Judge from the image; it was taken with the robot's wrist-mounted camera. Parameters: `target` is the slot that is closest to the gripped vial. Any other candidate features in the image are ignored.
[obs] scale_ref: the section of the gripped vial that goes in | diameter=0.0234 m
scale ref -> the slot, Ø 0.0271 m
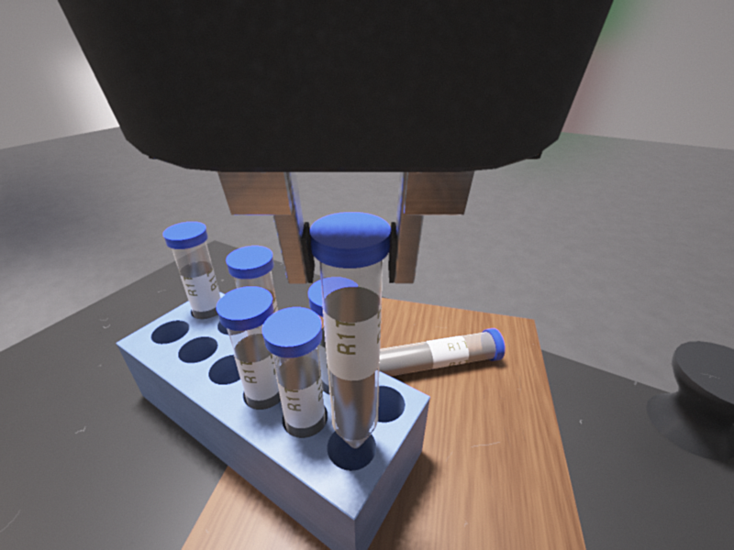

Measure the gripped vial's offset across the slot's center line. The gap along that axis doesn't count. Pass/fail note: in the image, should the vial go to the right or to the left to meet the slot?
To the left

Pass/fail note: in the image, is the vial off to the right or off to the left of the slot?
Off to the right

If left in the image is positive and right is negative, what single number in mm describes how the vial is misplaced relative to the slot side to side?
-2.1 mm
